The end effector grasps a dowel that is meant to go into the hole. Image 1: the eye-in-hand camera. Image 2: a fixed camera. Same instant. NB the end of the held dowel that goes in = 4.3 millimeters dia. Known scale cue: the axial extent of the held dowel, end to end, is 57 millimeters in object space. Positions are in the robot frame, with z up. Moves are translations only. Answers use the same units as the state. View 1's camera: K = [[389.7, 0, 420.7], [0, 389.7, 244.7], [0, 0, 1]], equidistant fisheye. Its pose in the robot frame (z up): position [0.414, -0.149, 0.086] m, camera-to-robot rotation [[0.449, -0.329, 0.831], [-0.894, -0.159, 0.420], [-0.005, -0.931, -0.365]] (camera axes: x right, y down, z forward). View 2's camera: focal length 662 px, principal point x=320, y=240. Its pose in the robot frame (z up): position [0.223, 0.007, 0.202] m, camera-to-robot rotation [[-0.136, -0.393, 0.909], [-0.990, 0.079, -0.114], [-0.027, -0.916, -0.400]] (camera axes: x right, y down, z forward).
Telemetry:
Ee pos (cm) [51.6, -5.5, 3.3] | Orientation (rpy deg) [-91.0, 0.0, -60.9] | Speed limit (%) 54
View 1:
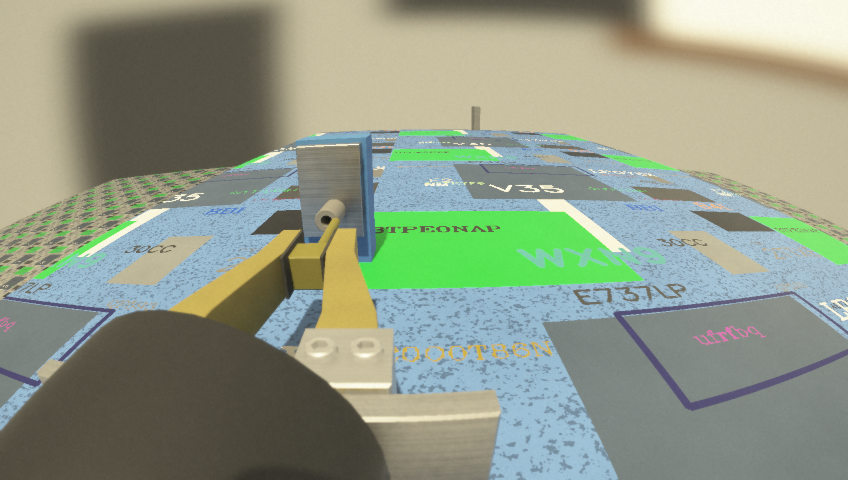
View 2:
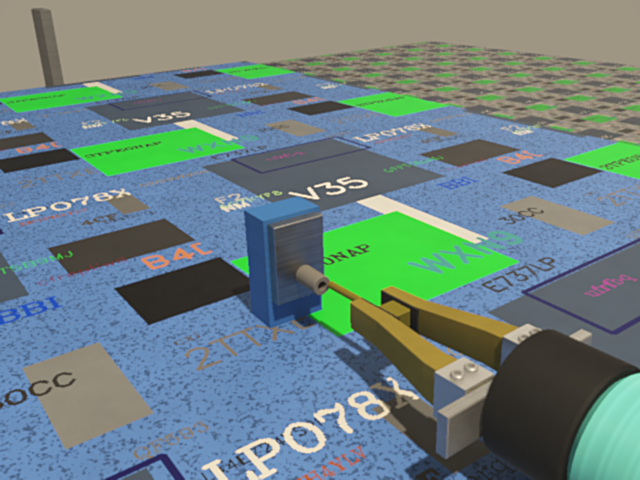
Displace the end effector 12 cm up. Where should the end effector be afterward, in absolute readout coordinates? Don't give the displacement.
[51.6, -5.5, 15.3]
